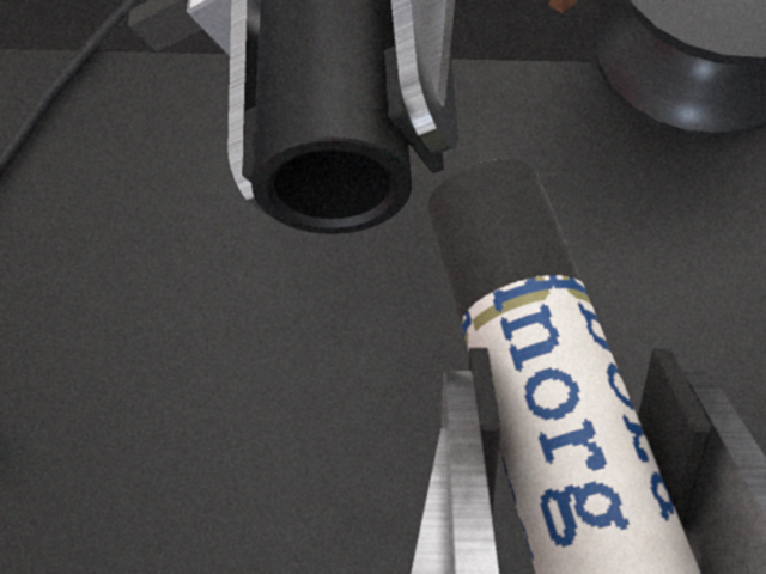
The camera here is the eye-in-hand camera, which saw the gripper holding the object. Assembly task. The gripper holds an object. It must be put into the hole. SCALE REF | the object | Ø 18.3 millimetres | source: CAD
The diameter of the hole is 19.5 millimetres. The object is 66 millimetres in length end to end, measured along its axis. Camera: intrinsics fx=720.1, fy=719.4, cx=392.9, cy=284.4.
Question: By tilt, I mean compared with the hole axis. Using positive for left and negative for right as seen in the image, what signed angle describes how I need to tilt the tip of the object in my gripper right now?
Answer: -9.6°
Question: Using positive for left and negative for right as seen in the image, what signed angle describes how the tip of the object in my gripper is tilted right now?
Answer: 9.6°
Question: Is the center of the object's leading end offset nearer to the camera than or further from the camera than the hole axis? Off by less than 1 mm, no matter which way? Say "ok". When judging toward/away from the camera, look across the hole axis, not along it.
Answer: Nearer
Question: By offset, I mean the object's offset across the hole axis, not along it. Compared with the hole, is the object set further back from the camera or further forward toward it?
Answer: Further forward
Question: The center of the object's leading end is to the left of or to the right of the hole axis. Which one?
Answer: Right
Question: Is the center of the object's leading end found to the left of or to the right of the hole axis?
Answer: Right
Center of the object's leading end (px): (482, 195)
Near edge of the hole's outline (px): (324, 154)
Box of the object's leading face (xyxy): [426, 156, 538, 228]
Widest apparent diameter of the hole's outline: 116 px
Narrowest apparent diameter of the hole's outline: 69 px
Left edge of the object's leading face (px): (426, 207)
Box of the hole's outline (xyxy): [273, 154, 390, 224]
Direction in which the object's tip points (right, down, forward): [-0.22, -0.85, 0.47]
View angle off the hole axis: 53.5°
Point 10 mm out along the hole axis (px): (333, 241)
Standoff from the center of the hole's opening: 7 mm
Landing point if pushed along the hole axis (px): (478, 162)
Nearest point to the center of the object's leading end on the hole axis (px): (333, 224)
